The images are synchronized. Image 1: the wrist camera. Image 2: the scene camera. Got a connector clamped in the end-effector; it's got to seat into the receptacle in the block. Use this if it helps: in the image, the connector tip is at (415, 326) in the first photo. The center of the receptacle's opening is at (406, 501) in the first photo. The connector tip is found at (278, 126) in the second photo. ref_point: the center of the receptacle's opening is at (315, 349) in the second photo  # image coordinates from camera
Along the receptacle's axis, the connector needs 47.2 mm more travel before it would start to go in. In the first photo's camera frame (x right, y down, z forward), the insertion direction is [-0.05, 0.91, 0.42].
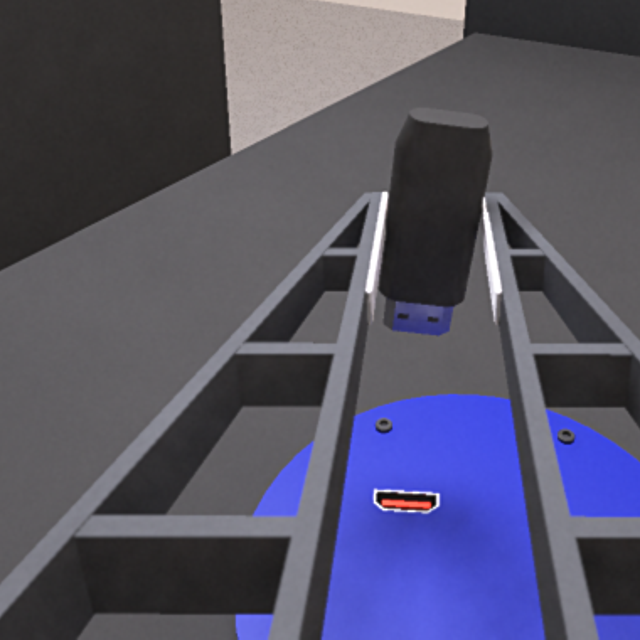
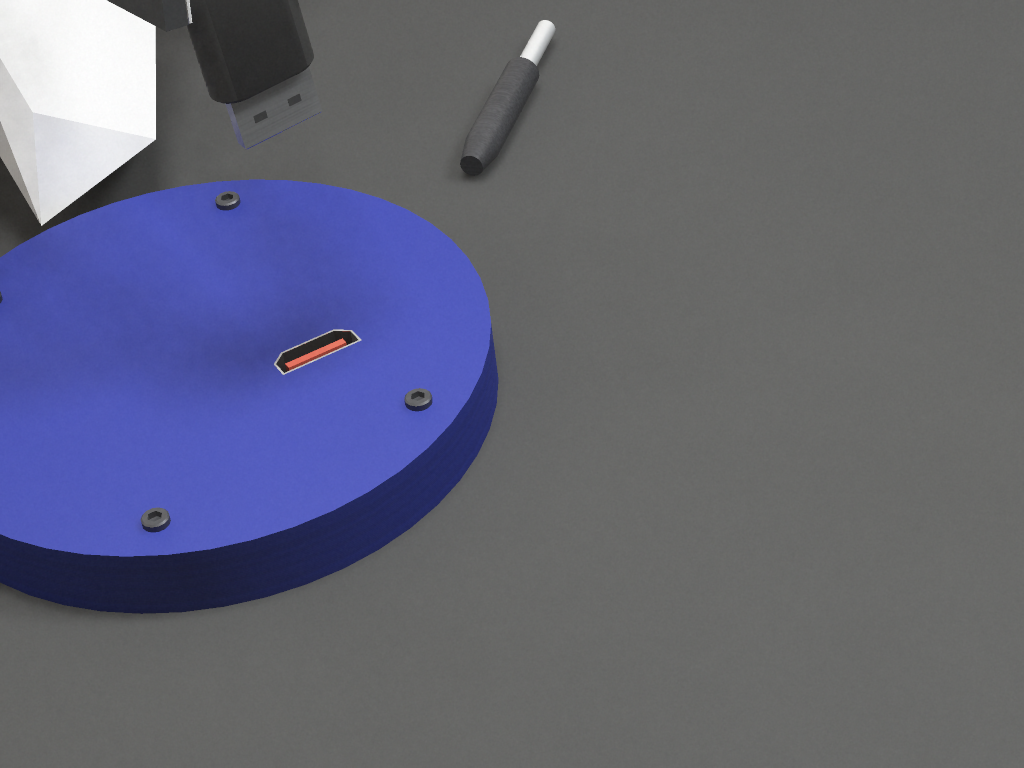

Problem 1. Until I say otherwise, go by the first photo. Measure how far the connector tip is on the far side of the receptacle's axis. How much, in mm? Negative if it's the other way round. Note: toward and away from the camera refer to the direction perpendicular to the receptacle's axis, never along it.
3
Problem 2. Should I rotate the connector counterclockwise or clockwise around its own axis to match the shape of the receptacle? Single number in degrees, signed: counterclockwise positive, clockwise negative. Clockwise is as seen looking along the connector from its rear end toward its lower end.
-1
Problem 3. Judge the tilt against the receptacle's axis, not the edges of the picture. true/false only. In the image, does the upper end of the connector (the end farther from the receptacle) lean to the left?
false
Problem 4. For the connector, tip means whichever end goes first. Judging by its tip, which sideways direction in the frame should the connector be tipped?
Right
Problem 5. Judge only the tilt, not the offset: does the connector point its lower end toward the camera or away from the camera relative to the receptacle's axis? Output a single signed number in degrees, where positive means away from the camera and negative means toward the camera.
4
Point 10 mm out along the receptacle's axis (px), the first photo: (407, 469)
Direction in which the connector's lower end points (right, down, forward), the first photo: [-0.13, 0.86, 0.49]
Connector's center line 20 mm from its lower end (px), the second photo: (243, 16)
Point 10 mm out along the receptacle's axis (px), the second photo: (306, 303)
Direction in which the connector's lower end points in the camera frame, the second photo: [0.21, 0.77, 0.60]
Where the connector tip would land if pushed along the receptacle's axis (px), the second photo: (322, 358)
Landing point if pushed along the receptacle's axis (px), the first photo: (407, 491)
